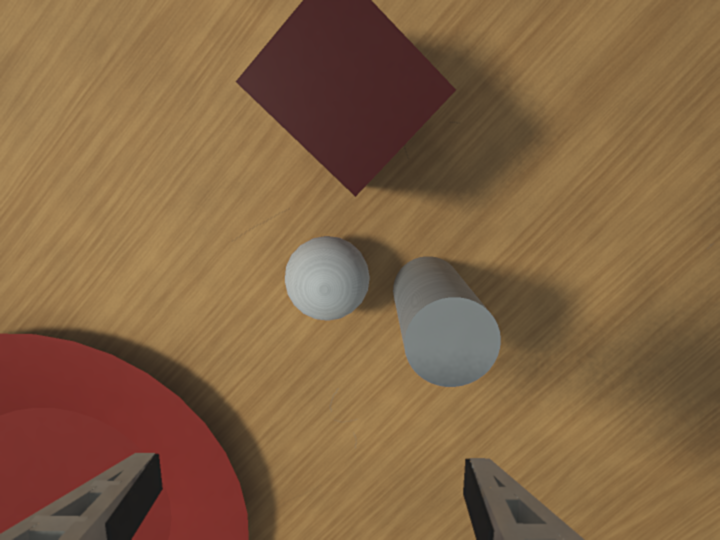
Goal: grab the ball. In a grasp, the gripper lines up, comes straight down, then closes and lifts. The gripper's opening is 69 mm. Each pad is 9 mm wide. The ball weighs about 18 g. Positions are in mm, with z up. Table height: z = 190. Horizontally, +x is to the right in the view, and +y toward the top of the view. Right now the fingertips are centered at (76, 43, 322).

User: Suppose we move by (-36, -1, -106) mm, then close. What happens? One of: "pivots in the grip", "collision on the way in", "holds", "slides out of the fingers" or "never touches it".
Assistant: collision on the way in

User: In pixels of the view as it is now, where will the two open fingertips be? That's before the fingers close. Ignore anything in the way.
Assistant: (185, 319) and (336, 321)

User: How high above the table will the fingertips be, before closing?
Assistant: 26 mm
